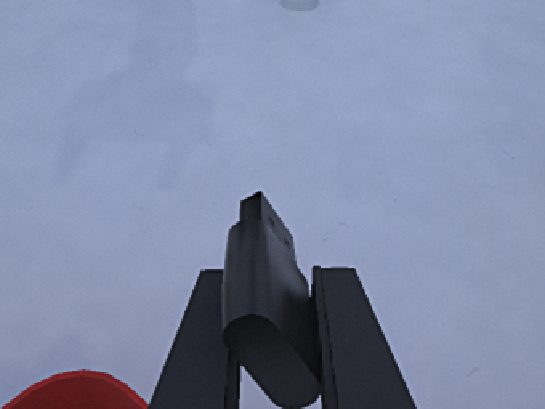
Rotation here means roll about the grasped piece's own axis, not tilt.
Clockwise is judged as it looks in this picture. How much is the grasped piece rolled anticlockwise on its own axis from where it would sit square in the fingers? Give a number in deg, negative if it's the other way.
30
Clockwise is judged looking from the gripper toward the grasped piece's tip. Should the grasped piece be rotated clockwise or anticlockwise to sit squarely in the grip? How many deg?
clockwise, 30°
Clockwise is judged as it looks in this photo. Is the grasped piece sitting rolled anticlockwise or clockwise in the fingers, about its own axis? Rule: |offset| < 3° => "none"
anticlockwise
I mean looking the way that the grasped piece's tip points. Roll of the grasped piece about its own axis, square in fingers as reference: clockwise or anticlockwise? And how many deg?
anticlockwise, 30°
